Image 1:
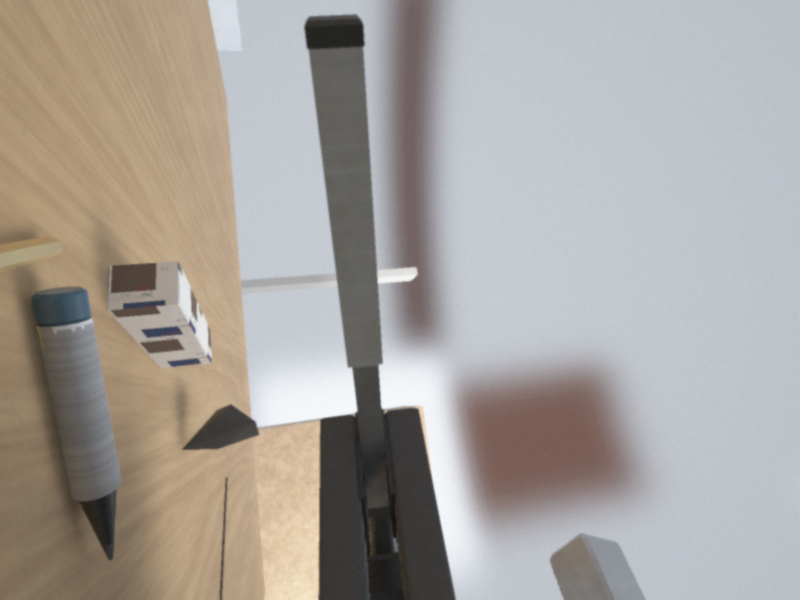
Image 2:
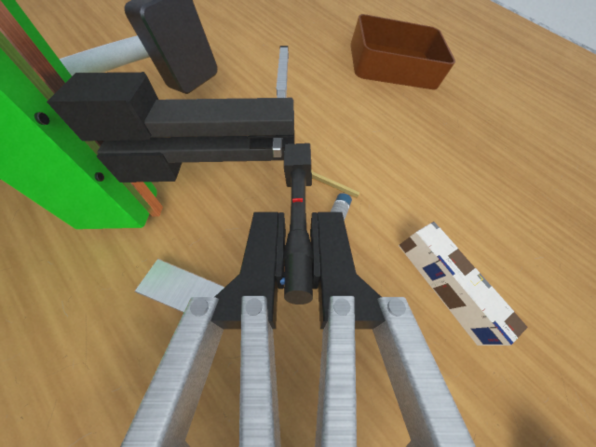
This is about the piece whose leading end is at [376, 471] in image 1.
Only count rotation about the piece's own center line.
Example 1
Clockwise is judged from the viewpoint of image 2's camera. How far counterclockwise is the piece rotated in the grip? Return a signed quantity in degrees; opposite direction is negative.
4
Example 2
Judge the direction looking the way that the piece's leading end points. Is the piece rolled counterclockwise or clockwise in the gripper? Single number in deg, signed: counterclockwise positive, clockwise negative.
4
